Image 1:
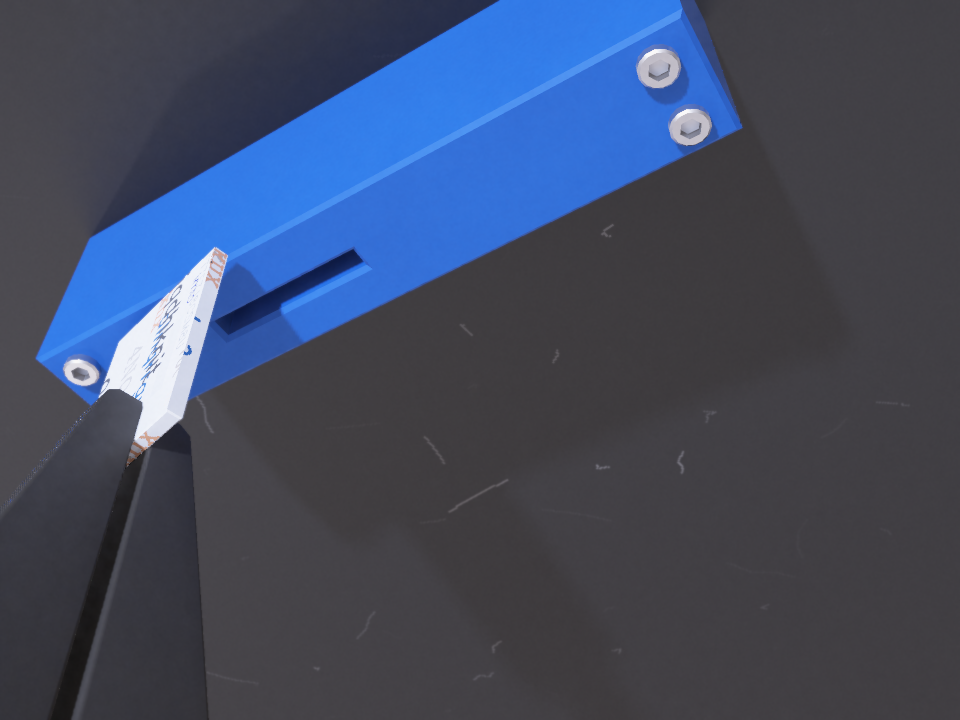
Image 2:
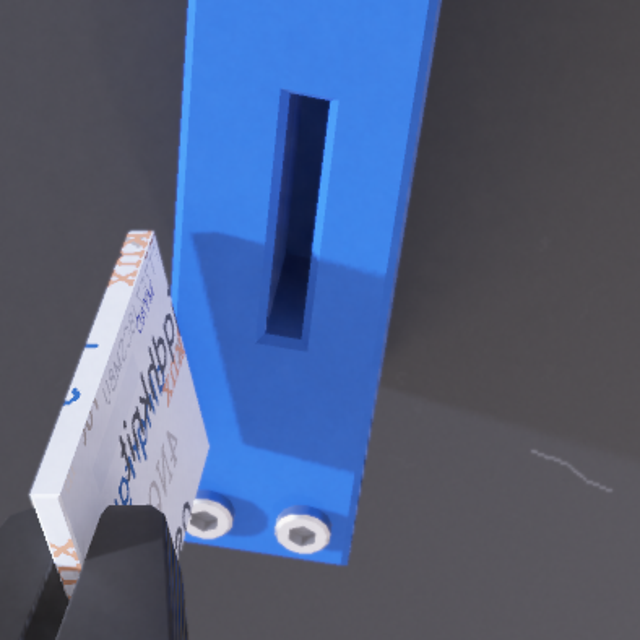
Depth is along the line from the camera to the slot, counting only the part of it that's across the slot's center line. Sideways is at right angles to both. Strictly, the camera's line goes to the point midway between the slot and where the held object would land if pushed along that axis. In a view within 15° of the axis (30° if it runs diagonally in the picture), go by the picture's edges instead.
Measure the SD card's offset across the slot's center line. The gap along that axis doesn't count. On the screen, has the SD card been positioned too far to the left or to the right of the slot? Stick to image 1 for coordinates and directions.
It has been positioned too far to the left.

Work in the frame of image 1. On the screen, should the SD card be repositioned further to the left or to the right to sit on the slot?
It should be repositioned further to the right.

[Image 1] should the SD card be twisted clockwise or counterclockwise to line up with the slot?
clockwise

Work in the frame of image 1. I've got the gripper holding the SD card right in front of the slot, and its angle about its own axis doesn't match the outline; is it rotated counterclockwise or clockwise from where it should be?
It's rotated 14° counterclockwise from where it should be.

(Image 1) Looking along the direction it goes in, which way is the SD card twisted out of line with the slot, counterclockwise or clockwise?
It's twisted 14° counterclockwise out of line.
